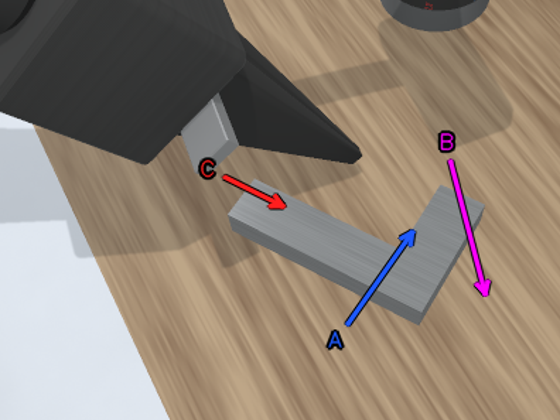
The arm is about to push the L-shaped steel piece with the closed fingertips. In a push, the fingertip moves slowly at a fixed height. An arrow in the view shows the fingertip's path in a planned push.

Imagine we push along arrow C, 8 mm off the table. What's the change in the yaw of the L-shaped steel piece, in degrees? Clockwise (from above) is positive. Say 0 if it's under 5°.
0
